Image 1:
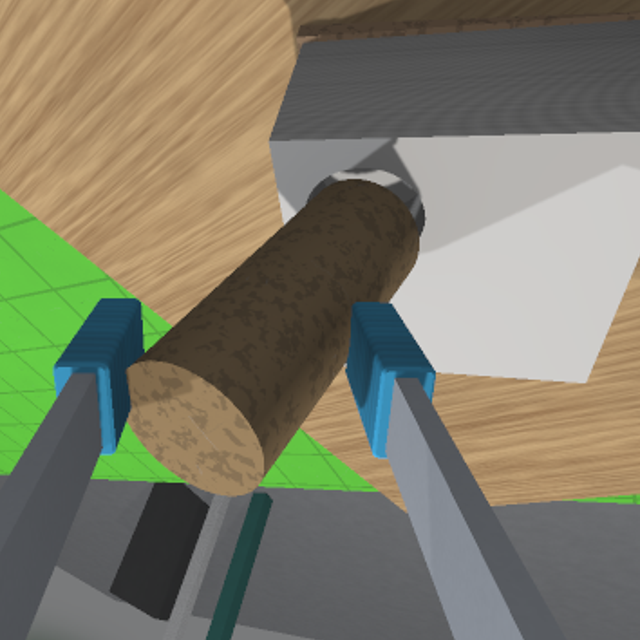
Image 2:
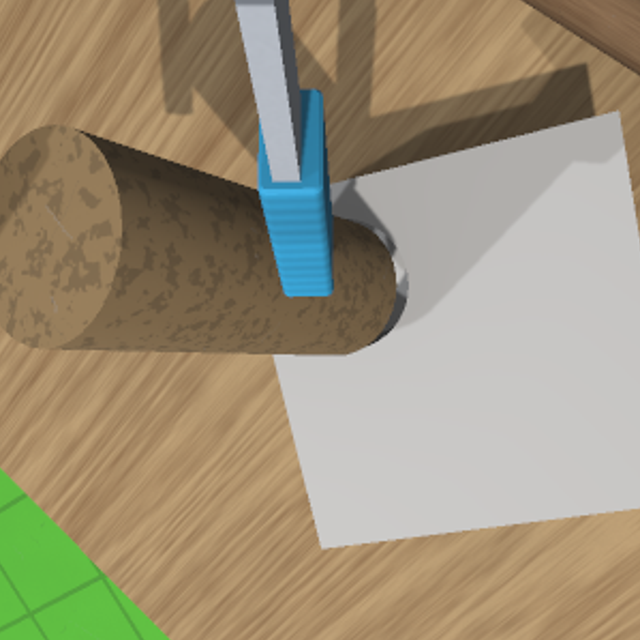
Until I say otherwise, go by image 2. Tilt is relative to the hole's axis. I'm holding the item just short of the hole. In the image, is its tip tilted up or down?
Down
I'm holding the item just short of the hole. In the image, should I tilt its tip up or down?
Up
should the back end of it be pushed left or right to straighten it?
right
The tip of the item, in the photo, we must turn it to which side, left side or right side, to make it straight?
left
